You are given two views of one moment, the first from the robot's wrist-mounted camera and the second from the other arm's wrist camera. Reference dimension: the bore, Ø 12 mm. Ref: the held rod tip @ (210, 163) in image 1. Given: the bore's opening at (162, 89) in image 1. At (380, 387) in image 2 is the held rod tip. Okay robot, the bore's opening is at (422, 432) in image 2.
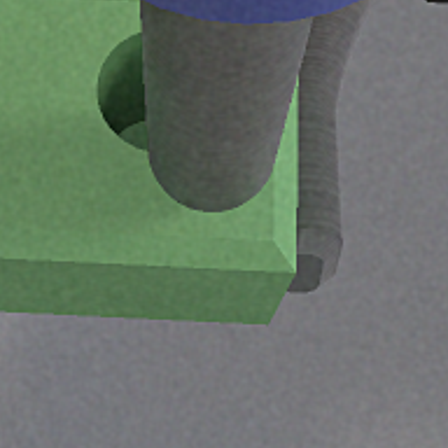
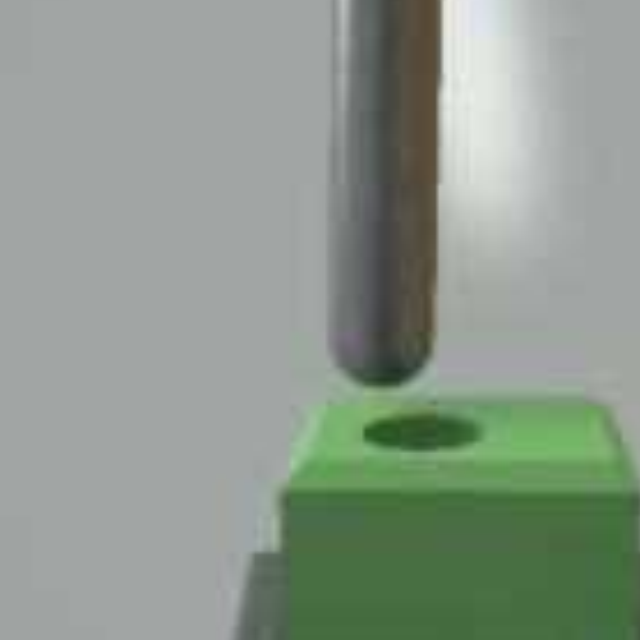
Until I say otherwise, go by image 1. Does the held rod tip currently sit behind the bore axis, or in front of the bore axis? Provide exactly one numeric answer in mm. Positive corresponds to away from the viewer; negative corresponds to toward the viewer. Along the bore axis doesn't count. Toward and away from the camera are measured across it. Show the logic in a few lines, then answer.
Image 1: tip at (210, 163), bore at (162, 89)
Image 2: tip at (380, 387), bore at (422, 432)
Let g be the gap along the axis, d the offset away from image 1's camera, and s the offset to the right in image 1
s ≈ 5.0 mm
In image 1 it looks -6.2 mm out along the axis: 0.33 g + 0.94 d - 0.06 s = -6.2
In image 2 it looks 4.6 mm out along the axis: 0.96 g - 0.28 d + 0.03 s = 4.6
Solving: g = 2.5 mm, d = -7.2 mm
=> -7.2
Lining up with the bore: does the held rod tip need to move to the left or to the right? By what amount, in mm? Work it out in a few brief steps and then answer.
Tip at (210, 163), bore at (162, 89)
Gap along the axis ≈ 2.5 mm
Pushed straight in, it lands at (208, 171)
Its miss has a component of 56.0 px to the right
Scale that way ≈ 11.1 px/mm
Offset = 56.0 / 11.1 = 5.0 mm
=> 5.0 mm left
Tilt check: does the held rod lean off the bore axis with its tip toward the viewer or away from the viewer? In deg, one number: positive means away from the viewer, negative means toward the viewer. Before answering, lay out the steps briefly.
If it were straight, the held rod would be seen about 16° from end-on
It's seen about 15° from end-on
Its rear end leans 16 - 15 = 1° toward the viewer, so its tip points away from the viewer
=> 1
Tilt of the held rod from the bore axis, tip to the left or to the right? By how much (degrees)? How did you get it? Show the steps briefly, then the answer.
Tip at (210, 163)
30 mm back along its center line: (221, 51)
If it were straight, that would be at (233, 41)
The difference has a component of 10.7 px to the left
At about 14.72 px/mm, that's 10.7 / 14.72 = 0.7 mm
Its rear end leans asin(0.7 / 30) = 1° that way, so its tip points to the right
=> 1° right
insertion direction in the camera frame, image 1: [-0.01, 0.35, 0.93]
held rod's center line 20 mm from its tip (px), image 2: (384, 191)
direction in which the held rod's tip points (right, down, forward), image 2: [-0.02, 0.99, 0.16]
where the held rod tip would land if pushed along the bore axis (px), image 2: (380, 411)
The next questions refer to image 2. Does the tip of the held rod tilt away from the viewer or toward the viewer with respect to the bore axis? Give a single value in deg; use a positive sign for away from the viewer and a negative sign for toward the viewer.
-1
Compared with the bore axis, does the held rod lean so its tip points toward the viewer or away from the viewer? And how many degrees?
1° toward
